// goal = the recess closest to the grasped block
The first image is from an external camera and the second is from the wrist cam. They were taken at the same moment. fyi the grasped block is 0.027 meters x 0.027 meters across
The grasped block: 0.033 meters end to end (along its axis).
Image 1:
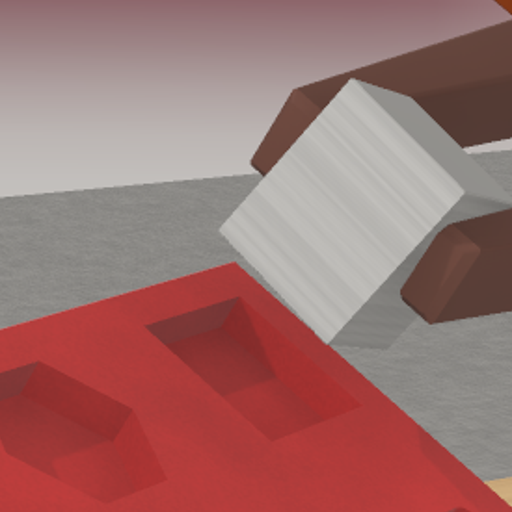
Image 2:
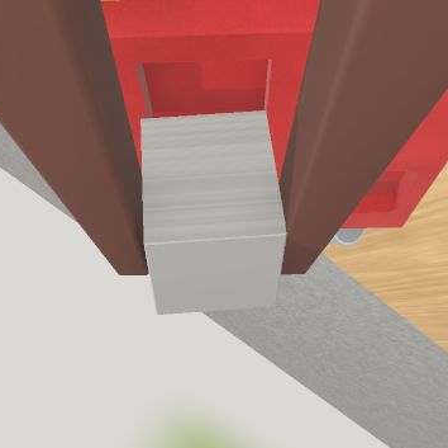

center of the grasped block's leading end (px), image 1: (303, 292)
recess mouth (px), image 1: (255, 366)
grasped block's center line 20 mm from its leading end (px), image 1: (382, 203)
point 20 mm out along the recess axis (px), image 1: (312, 275)
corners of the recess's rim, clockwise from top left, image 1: (143, 325), (239, 296), (362, 405), (271, 441)
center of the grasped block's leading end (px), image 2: (204, 158)
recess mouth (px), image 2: (206, 101)
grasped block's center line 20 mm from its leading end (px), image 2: (211, 226)
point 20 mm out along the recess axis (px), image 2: (206, 176)
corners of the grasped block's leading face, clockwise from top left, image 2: (140, 118), (265, 109), (259, 192), (152, 200)
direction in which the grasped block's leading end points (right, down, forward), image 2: [-0.07, -0.86, 0.51]
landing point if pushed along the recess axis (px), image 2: (204, 98)
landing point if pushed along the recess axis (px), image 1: (257, 364)
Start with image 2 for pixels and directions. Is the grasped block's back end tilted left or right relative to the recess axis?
right
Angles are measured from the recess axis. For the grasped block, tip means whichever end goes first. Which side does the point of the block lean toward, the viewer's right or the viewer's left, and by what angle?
The viewer's left, 4°
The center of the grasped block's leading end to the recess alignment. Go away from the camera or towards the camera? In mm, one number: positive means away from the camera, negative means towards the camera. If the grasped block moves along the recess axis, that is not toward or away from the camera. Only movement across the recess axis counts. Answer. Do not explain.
1.2
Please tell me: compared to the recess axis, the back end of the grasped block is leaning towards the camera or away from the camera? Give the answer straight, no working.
towards
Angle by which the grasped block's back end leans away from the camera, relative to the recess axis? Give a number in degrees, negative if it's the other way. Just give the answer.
-15
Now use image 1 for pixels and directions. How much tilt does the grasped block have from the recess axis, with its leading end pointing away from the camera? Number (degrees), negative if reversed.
-12
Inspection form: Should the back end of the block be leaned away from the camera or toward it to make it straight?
The back end should be leaned 12° toward the camera.
